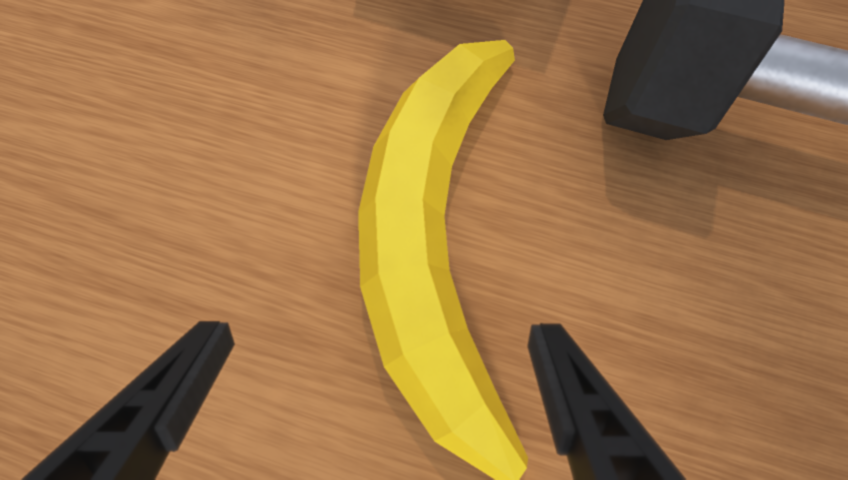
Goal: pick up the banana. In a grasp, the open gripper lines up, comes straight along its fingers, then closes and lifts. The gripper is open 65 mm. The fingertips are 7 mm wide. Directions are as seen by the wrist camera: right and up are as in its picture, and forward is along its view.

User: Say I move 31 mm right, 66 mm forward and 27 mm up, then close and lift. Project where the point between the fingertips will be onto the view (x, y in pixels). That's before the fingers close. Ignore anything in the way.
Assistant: (481, 223)

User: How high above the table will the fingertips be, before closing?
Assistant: 19 mm

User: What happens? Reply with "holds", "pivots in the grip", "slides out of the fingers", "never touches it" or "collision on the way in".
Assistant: collision on the way in
